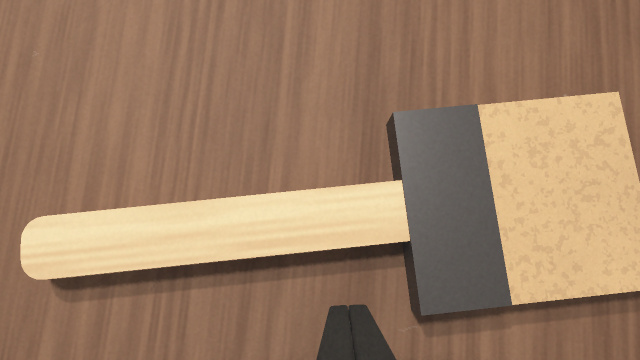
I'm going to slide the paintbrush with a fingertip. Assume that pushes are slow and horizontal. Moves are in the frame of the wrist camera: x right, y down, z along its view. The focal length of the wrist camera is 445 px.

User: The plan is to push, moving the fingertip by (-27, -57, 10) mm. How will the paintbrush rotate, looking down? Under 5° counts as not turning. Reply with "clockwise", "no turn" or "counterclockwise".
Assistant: clockwise

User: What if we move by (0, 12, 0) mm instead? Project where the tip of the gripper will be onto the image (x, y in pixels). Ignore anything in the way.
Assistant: (347, 351)

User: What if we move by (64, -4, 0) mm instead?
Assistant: (567, 296)
